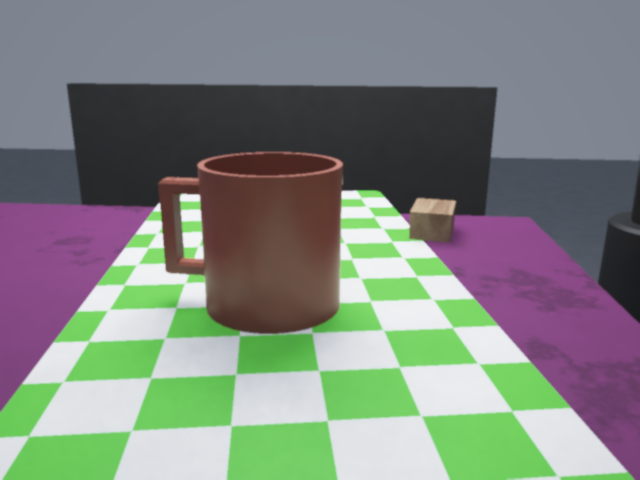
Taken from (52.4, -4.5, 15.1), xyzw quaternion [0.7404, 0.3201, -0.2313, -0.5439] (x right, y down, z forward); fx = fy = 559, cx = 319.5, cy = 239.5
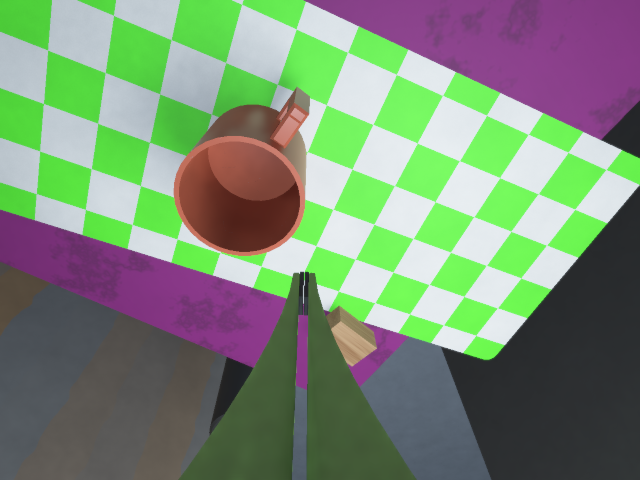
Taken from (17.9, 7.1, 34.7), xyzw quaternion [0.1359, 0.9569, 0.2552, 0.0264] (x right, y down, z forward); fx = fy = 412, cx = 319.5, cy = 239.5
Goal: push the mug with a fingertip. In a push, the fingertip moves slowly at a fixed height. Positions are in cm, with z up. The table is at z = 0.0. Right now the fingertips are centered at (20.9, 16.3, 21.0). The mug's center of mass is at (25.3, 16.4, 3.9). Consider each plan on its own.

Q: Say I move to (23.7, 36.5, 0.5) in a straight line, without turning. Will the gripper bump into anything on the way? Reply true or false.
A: true

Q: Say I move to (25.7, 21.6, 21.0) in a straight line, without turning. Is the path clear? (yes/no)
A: yes

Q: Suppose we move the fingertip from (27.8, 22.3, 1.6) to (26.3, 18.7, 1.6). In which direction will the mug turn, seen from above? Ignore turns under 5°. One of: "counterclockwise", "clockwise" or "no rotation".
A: no rotation
